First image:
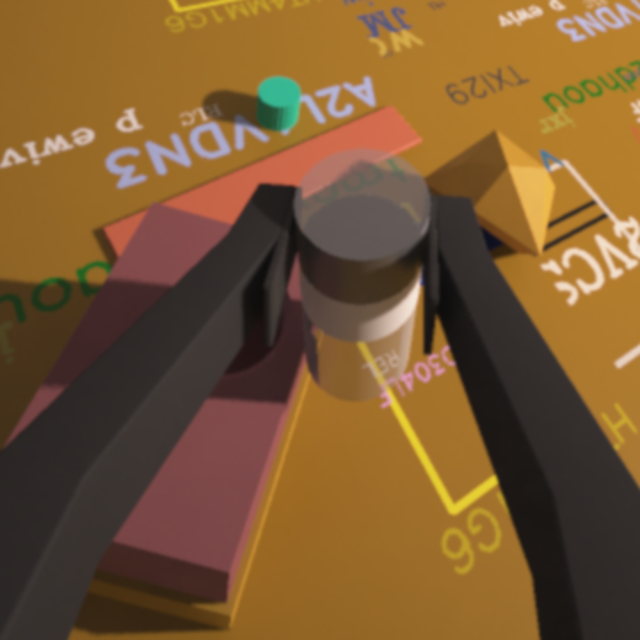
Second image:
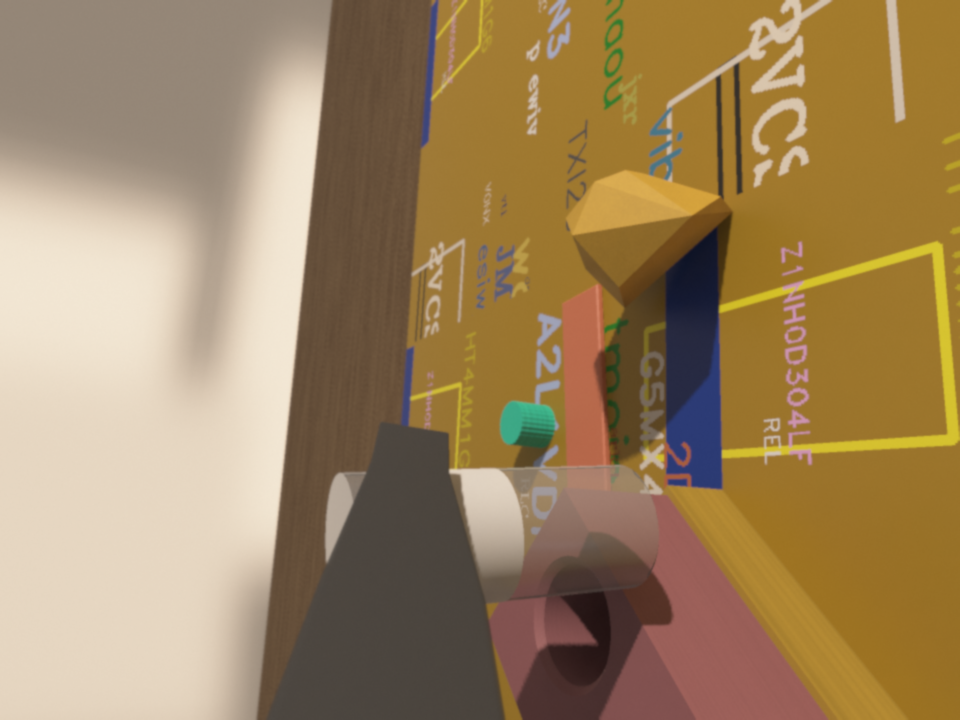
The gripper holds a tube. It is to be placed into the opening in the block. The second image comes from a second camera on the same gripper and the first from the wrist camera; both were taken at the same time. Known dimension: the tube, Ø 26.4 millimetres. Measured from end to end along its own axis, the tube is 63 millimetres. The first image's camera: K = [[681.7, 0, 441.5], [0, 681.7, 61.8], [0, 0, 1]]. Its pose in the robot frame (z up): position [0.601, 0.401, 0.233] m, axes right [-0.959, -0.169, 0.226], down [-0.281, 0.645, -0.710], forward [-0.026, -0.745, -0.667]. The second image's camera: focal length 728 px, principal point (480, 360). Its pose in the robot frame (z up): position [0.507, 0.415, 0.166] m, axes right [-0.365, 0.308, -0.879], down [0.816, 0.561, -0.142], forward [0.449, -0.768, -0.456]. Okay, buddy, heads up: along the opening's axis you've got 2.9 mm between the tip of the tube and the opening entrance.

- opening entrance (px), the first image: (228, 315)
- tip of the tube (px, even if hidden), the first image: (357, 349)
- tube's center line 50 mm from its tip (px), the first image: (361, 239)
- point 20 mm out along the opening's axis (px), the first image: (230, 277)
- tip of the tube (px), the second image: (625, 525)
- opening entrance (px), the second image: (569, 623)
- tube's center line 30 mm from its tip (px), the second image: (502, 533)
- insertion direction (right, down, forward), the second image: [0.88, 0.14, 0.46]
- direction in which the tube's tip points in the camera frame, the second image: [0.92, 0.03, 0.39]
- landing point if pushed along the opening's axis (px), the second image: (635, 525)
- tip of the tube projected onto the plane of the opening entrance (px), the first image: (356, 354)

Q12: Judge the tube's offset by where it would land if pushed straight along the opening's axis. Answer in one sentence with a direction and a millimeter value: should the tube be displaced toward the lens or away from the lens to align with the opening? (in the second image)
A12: It should be displaced 27 mm away from the lens.

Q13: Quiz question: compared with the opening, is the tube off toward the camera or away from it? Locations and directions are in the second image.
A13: Toward it

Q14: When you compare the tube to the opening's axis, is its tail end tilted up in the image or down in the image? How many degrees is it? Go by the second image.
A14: down, 5°

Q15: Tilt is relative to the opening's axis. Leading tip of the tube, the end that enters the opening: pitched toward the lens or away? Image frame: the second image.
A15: Toward the lens

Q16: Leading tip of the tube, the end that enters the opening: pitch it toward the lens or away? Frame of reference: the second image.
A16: Away

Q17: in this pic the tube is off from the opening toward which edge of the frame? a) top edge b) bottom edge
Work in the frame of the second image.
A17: a

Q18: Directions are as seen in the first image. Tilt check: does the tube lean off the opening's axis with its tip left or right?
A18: right
